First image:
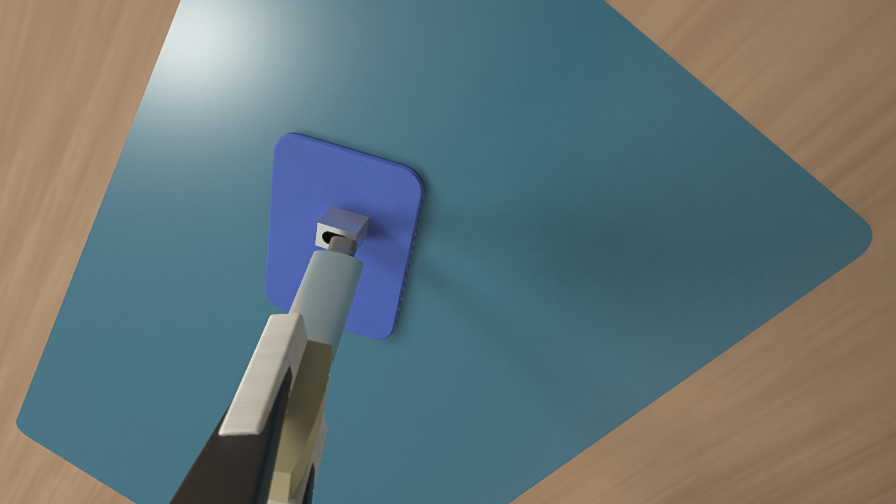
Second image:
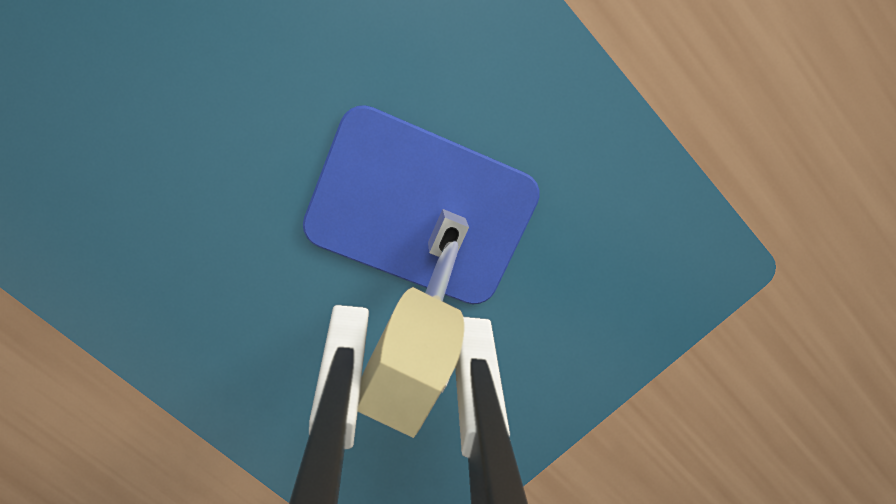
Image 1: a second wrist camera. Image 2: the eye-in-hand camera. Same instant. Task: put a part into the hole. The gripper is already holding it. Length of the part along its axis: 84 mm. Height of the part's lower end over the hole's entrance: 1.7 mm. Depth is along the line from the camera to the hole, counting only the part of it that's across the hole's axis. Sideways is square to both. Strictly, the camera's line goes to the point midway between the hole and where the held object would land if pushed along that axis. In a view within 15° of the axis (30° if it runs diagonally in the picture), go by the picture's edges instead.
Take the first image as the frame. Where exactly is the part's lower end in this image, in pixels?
(344, 242)

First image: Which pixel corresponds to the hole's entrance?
(335, 239)

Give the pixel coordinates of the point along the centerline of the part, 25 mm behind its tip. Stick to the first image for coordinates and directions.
(325, 296)

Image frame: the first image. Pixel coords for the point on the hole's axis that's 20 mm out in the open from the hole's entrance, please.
(310, 271)

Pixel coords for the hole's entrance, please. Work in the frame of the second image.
(449, 240)

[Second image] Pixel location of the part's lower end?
(448, 252)

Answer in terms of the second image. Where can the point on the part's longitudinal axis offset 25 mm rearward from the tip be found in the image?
(437, 284)

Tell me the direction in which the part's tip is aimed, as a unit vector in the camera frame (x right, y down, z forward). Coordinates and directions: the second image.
[0.13, -0.37, 0.92]

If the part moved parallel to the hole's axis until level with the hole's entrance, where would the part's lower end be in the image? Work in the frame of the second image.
(448, 251)

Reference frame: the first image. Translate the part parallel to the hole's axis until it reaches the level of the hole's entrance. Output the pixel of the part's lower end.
(346, 239)

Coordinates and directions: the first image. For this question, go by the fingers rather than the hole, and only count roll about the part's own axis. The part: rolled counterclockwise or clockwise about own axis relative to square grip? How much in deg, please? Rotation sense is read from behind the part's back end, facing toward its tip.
clockwise, 17°

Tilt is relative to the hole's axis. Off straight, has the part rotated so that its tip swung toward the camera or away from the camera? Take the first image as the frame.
Toward the camera

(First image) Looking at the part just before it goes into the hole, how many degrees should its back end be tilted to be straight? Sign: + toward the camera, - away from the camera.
+4°

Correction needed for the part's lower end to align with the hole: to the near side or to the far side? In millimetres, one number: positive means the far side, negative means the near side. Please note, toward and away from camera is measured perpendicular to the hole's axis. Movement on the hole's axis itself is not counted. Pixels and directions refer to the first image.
2.8

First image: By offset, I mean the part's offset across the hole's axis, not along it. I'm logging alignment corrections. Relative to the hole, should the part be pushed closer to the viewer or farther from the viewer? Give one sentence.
It should be pushed farther from the viewer.

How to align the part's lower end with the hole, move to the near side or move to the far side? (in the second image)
near side

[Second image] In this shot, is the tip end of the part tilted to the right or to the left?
It's tilted to the right.
